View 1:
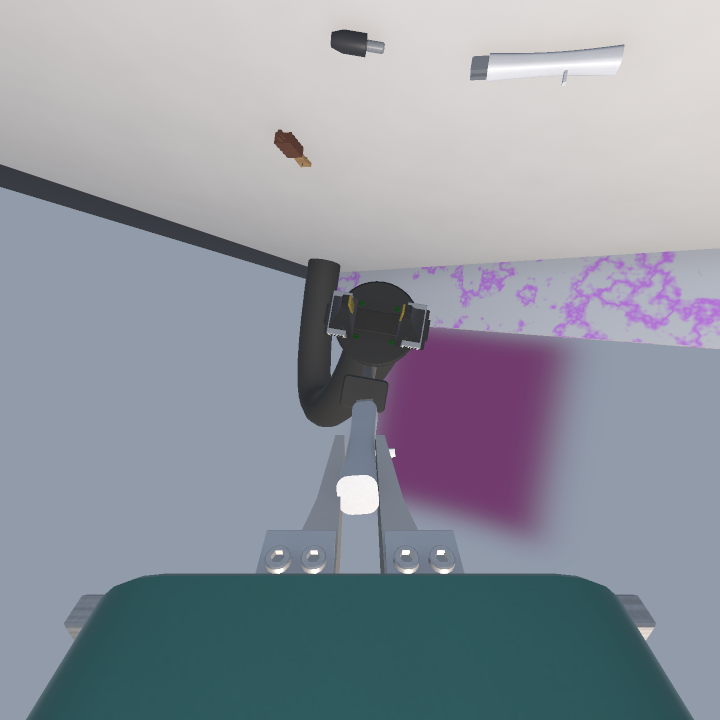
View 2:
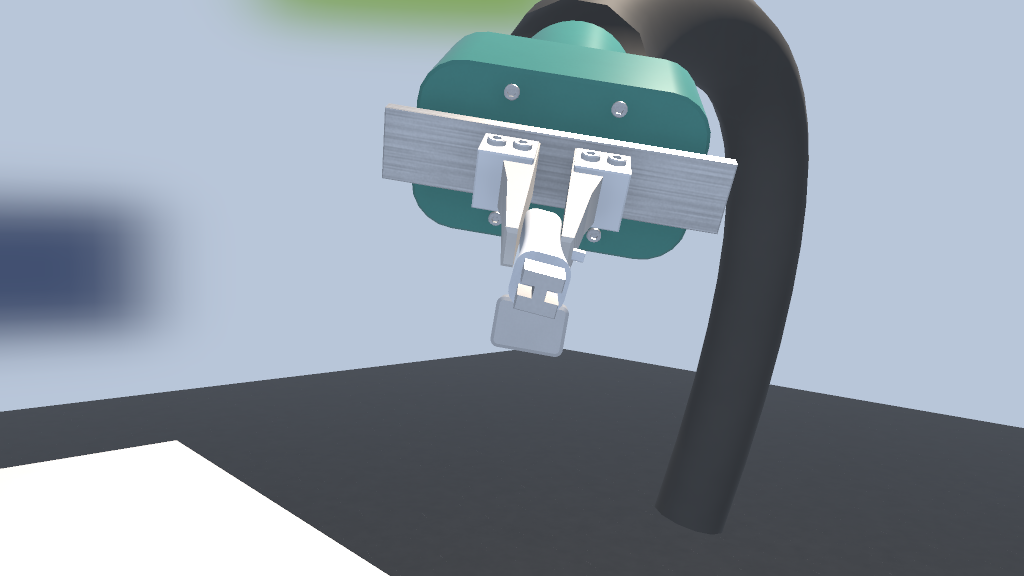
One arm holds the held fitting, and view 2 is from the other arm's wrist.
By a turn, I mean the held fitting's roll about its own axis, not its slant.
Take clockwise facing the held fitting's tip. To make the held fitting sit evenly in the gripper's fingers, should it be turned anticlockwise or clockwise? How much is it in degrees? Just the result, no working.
Anticlockwise, 6°
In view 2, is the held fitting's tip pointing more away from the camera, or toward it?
Toward
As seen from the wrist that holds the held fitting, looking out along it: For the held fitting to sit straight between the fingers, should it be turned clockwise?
Yes
